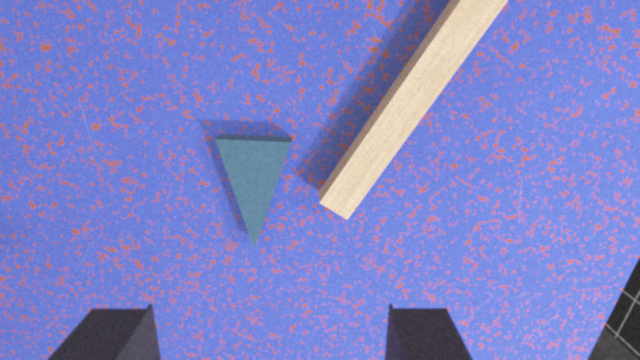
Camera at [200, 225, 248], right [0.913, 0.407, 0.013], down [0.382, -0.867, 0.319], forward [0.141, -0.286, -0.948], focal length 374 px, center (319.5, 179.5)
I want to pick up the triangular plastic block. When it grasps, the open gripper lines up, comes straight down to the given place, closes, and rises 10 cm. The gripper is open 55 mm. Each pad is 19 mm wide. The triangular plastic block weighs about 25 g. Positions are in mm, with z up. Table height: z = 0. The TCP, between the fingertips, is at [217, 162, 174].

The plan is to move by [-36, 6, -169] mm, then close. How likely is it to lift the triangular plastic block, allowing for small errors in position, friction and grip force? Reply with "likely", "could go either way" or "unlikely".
could go either way

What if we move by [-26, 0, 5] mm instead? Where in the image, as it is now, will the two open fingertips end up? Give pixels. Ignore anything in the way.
[32, 314] and [284, 313]

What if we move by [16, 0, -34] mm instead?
[245, 279] and [410, 278]
